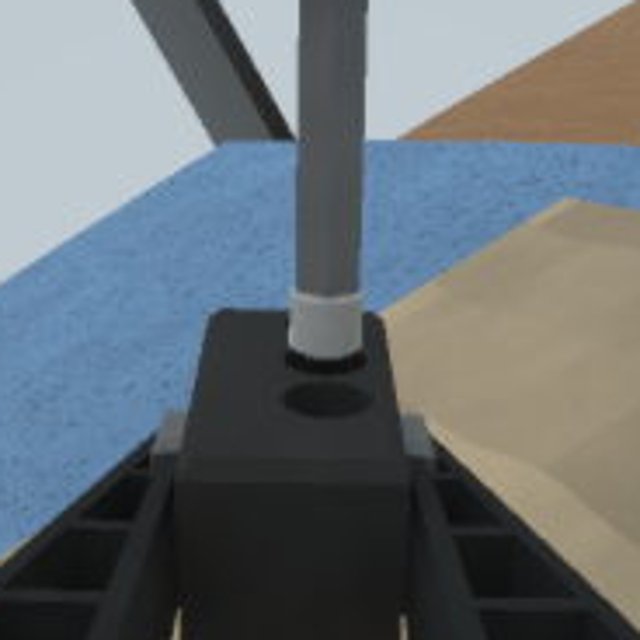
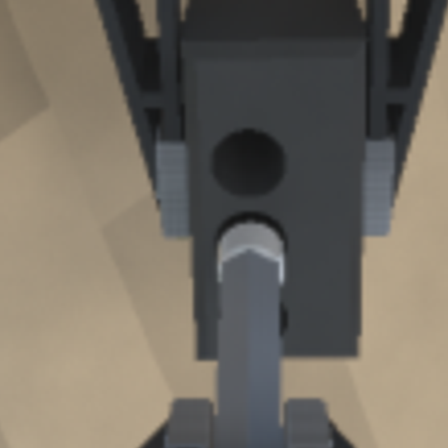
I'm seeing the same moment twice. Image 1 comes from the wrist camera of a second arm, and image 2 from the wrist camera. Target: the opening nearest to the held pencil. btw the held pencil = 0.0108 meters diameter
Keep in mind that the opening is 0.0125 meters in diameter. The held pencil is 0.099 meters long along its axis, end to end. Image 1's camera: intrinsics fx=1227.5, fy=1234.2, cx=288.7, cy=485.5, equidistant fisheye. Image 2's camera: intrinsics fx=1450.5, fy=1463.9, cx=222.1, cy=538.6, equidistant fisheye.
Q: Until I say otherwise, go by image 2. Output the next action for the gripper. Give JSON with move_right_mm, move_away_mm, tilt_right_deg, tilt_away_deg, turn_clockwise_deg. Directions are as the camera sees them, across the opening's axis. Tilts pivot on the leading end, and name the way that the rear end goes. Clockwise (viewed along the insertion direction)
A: {"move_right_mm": 0.0, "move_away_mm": 0.0, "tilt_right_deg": 0, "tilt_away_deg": 0, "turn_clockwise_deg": 0}
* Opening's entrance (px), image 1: [325, 359]
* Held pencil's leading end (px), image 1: [325, 349]
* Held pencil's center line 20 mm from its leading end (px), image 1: [328, 219]
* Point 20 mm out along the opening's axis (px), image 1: [328, 230]
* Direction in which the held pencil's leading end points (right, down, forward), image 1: [-0.01, 0.89, 0.46]
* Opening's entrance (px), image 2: [250, 244]
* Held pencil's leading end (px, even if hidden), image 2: [250, 248]
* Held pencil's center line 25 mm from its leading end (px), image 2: [249, 325]
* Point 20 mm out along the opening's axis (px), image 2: [250, 303]
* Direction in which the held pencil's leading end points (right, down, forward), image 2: [0.02, -0.64, 0.77]
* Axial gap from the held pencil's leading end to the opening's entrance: 1.6 mm
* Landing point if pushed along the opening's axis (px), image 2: [250, 244]
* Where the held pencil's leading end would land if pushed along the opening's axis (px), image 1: [325, 359]
